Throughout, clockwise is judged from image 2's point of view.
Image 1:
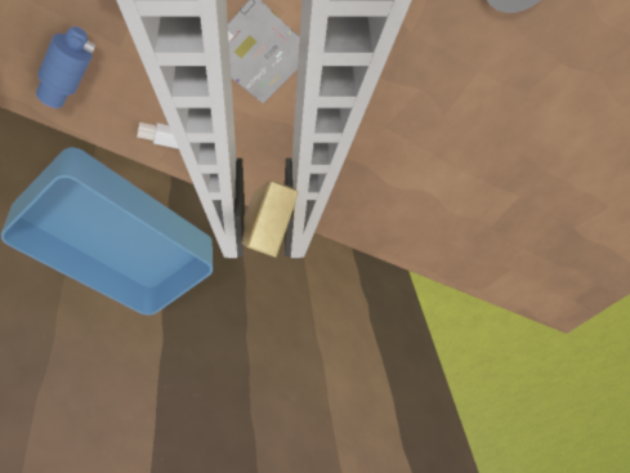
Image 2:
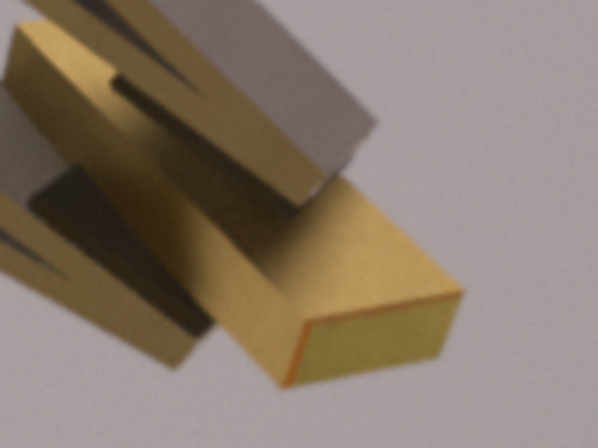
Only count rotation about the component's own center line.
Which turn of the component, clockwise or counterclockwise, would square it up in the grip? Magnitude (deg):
clockwise, 19 deg

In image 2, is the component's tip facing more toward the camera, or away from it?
toward

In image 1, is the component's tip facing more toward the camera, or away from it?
away

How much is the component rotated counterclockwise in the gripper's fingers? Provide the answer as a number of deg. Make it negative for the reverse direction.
19
